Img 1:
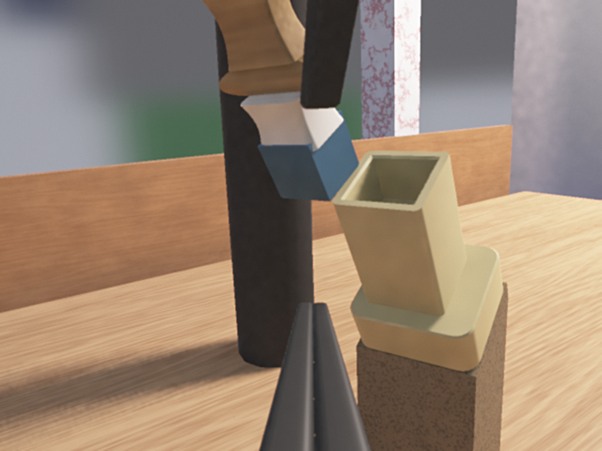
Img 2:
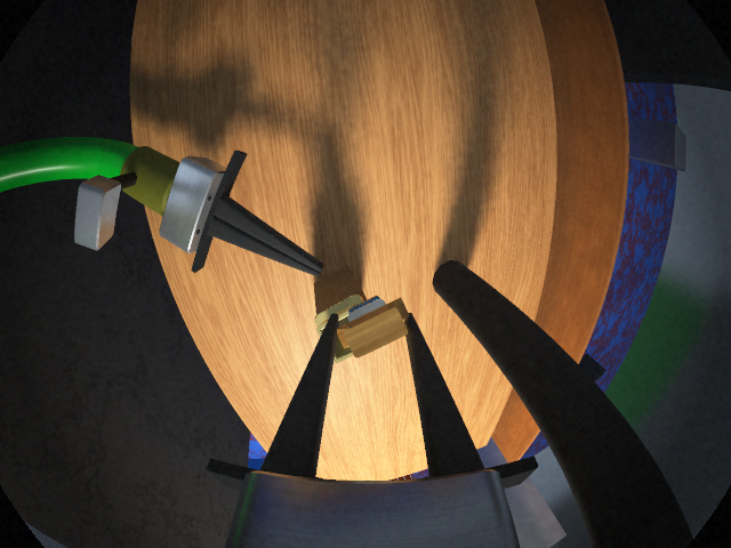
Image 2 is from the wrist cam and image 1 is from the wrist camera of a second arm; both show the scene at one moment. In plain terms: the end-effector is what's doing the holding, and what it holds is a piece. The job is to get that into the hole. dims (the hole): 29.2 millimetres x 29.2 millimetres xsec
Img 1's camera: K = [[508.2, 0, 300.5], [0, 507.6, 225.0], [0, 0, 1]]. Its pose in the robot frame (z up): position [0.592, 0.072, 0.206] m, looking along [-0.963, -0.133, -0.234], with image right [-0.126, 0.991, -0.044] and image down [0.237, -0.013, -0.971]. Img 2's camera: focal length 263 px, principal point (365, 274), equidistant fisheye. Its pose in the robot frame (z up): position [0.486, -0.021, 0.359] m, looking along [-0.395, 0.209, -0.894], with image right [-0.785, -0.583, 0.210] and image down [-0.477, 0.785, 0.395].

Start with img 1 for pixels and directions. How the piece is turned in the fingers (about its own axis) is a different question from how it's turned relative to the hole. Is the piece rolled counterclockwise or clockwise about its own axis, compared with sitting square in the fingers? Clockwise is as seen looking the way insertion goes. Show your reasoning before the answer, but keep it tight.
Across its tip, its midline runs from (298, 181) to (344, 183)
Square in the fingers, that would run from (306, 174) to (336, 190)
So it's rolled about 25° counterclockwise
=> Counterclockwise

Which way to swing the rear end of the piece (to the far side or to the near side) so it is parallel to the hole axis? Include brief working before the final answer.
Tip at (320, 182)
50 mm back along its center line: (277, 74)
If it were straight, that would be at (282, 74)
The difference has a component of 1.6 px to the far side
At about 0.97 px/mm, that's 1.6 / 0.97 = 1.6 mm
Its rear end leans asin(1.6 / 50) = 2° that way, so its tip points to the near side
=> Near side

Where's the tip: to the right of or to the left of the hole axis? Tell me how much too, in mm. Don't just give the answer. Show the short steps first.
Tip at (320, 182), hole at (390, 177)
Gap along the axis ≈ 0.8 mm
Pushed straight in, it lands at (321, 183)
Its miss has a component of 68.0 px left
Scale that way ≈ 2.43 px/mm
Offset = 68.0 / 2.43 = 28.0 mm
=> Left, 28.0 mm

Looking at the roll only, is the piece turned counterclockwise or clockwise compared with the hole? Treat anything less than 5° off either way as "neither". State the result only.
neither

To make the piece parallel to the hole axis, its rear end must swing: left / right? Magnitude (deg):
Right, 2°

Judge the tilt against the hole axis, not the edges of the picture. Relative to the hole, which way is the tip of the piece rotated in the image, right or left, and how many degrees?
Right, 2 degrees

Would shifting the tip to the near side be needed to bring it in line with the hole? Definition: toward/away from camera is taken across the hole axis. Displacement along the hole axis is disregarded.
Yes

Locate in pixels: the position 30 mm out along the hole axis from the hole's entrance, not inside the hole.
(374, 112)

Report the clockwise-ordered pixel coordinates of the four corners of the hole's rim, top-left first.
(372, 156), (437, 157), (412, 203), (343, 197)

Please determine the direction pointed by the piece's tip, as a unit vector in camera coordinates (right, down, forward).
[0.34, 0.76, 0.56]

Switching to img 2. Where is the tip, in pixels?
(369, 315)

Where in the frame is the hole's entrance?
(343, 337)

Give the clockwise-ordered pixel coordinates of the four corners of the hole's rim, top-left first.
(321, 330), (350, 314), (366, 343), (337, 358)

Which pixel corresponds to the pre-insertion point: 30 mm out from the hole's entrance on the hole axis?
(339, 345)

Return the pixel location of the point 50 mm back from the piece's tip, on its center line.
(372, 323)

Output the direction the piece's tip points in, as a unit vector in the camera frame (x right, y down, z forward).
[-0.02, 0.04, 1.00]

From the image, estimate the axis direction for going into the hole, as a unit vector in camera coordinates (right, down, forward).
[0.02, 0.03, 1.00]

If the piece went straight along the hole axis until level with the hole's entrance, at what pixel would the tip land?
(369, 314)
